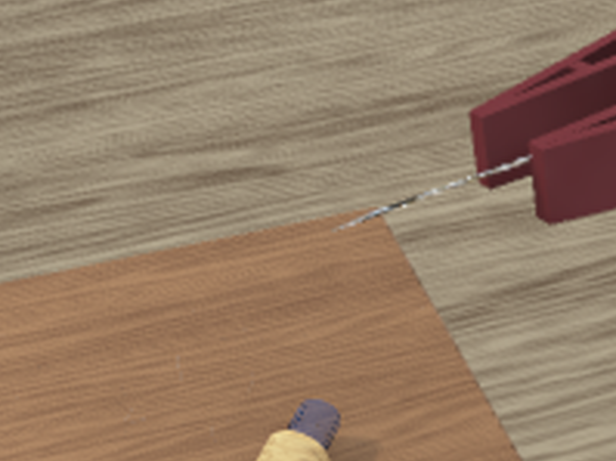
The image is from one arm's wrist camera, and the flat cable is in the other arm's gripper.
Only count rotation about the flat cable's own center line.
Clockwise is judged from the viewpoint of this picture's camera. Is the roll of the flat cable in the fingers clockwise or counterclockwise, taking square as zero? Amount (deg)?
counterclockwise, 30°

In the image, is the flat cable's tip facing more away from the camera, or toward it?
toward
